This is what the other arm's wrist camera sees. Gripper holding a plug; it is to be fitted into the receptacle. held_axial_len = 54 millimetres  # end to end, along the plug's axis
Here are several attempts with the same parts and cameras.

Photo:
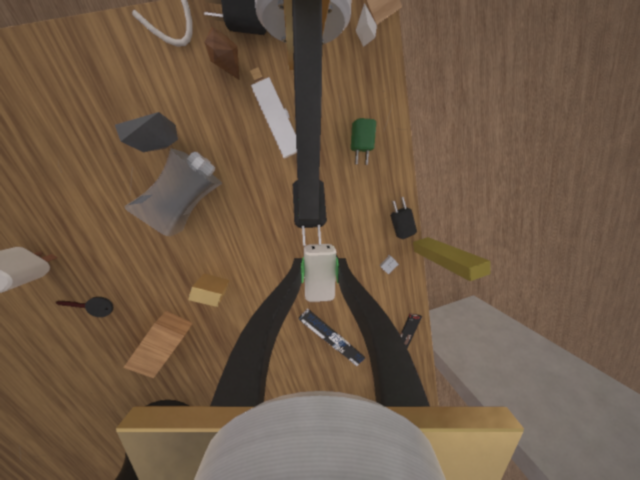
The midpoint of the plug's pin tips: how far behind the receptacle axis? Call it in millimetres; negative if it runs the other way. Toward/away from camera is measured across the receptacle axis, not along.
-5

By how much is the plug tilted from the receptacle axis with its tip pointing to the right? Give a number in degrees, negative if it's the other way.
4.0

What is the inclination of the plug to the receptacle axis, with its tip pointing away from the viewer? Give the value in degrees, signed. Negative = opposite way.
-29.3

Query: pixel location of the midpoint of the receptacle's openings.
[320, 247]

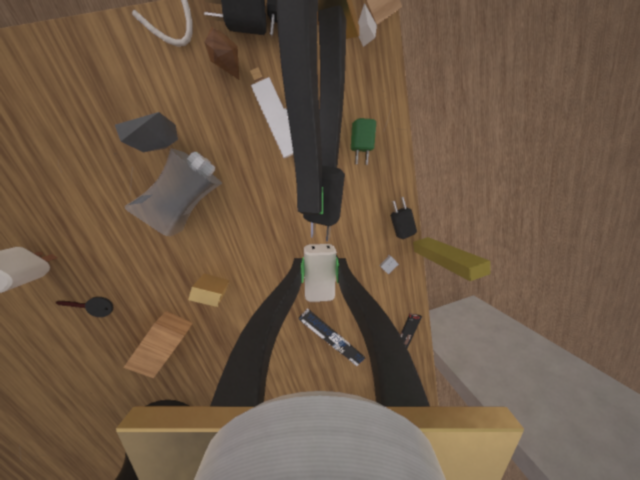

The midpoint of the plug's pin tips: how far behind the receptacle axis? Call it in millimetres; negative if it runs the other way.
-4

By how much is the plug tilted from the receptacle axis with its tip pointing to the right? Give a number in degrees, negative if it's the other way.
-2.2

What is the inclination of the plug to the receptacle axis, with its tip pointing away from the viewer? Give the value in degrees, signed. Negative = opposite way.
15.4

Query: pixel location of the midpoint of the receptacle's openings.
[320, 247]
